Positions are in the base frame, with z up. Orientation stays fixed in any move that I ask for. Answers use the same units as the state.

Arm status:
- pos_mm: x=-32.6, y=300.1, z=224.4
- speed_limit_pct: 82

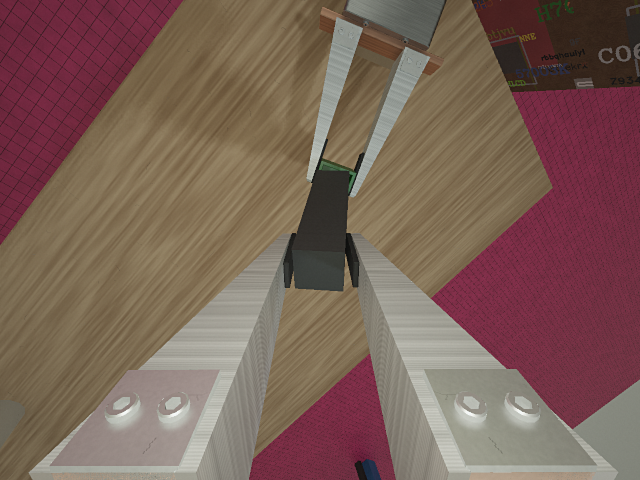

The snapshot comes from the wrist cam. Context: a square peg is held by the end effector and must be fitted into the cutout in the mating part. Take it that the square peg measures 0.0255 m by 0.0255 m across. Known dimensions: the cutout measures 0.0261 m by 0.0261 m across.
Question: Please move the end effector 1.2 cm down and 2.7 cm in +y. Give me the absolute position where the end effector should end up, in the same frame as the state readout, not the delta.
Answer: x=-32.6, y=327.1, z=212.4
